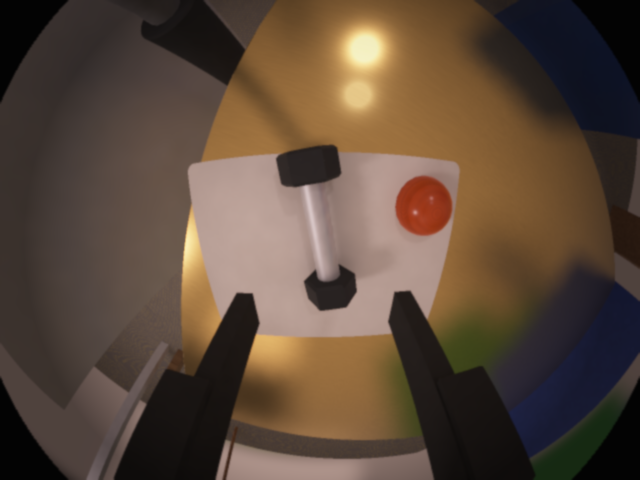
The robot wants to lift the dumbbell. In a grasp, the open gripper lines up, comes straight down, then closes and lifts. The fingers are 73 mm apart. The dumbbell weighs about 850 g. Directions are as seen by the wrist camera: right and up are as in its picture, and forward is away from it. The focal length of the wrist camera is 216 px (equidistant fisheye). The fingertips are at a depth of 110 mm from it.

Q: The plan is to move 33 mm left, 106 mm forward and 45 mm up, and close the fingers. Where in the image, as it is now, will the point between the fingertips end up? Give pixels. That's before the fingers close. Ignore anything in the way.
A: (288, 232)

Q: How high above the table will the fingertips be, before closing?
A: 21 mm

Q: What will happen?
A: A finger hits the dumbbell on the way in.
